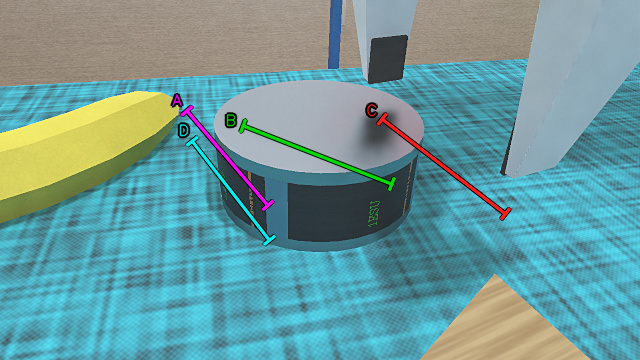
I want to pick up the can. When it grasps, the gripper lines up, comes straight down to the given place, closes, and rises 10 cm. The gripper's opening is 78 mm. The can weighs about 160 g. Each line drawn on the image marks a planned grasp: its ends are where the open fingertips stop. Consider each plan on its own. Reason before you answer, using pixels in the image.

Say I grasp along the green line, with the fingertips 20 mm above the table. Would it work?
Open fingertips: (243, 125) and (391, 184)
Way in: a finger hits the can at (407, 144).
Answer: No.

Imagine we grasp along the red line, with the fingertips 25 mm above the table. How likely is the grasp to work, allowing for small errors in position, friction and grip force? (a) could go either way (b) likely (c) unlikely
Open fingertips: (382, 119) and (505, 213)
Way in: a finger hits the can at (394, 97).
Answer: c
